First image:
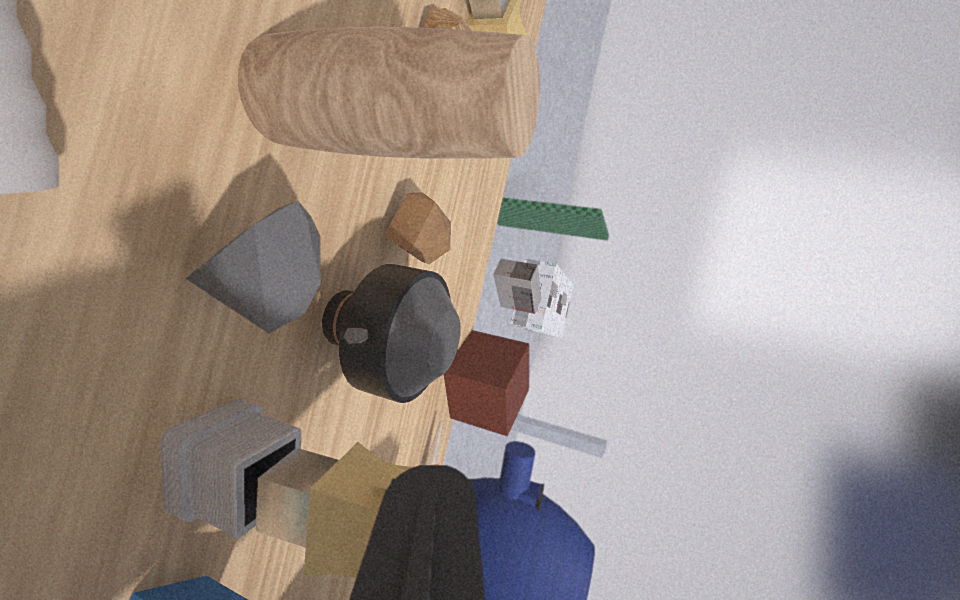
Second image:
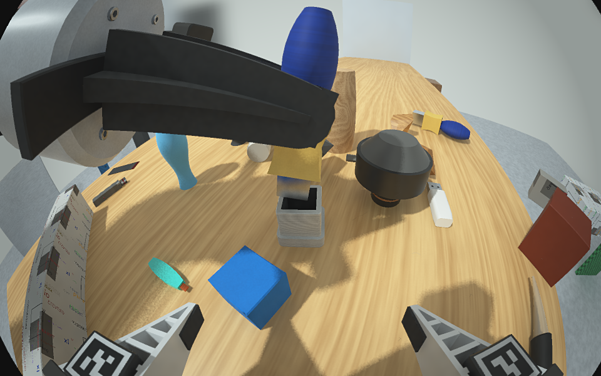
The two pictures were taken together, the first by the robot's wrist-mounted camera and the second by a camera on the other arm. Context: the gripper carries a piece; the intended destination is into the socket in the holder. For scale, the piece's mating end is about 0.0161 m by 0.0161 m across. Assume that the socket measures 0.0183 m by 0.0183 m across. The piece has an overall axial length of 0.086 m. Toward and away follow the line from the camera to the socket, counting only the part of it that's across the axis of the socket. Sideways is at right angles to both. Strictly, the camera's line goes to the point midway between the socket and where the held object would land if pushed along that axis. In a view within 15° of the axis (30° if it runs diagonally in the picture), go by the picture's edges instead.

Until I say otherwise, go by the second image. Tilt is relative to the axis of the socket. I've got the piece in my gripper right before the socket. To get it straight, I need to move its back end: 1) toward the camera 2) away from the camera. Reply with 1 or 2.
2
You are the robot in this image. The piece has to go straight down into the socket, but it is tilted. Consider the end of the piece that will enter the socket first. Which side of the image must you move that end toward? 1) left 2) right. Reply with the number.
2
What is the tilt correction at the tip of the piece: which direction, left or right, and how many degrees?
Right, 9.3°
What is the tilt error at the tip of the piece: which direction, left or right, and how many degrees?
Left, 9.3°
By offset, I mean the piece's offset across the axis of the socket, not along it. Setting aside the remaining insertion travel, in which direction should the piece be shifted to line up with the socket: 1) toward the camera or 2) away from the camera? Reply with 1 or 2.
1
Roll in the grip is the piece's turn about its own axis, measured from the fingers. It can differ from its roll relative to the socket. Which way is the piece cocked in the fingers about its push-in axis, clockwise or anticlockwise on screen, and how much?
clockwise, 17.1°
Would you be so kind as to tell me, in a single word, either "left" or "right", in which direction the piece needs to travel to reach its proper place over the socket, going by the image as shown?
right
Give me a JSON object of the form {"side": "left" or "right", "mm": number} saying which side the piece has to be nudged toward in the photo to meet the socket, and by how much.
{"side": "right", "mm": 2.8}
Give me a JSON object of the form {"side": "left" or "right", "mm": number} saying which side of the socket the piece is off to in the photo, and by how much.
{"side": "left", "mm": 2.8}
